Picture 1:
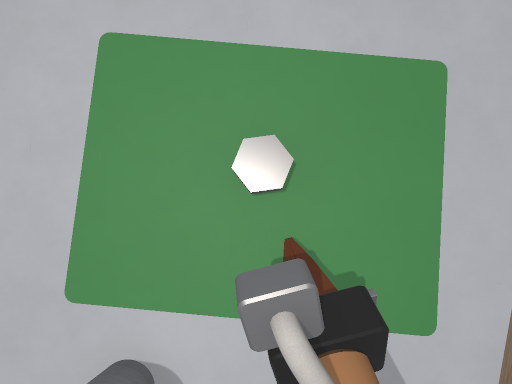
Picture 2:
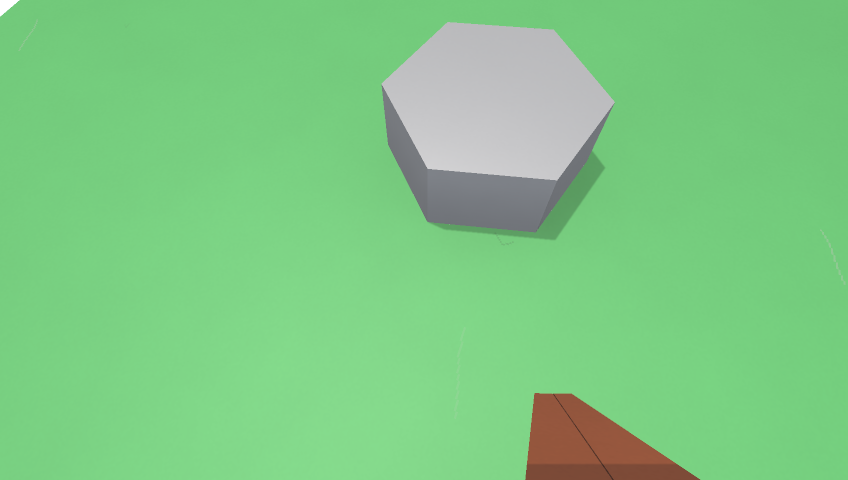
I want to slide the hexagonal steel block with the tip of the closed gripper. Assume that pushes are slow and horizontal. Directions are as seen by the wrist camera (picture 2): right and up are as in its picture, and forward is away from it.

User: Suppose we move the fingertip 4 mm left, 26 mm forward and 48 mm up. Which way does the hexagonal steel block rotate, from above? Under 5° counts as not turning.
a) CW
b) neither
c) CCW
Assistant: b

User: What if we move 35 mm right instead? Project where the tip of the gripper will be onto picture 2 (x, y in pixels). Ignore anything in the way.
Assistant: (744, 419)
